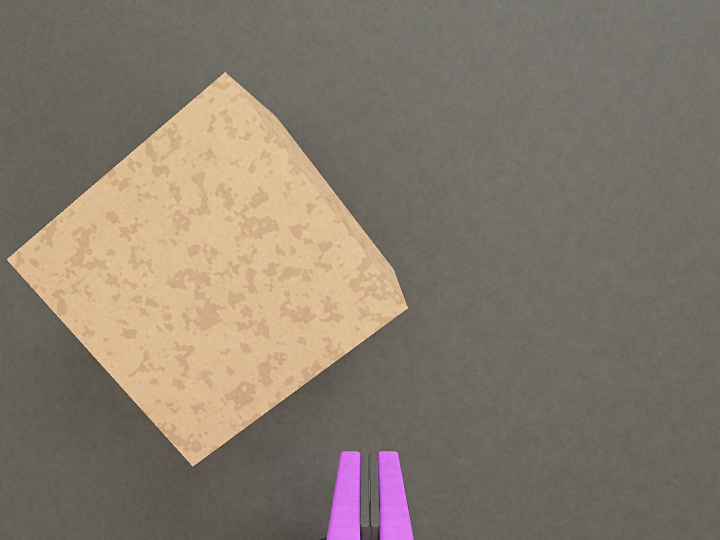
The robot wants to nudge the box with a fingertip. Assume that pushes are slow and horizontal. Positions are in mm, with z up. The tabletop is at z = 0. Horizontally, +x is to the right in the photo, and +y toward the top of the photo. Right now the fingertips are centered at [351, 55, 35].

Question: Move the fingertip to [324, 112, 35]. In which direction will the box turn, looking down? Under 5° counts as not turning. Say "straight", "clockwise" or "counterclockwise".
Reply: counterclockwise
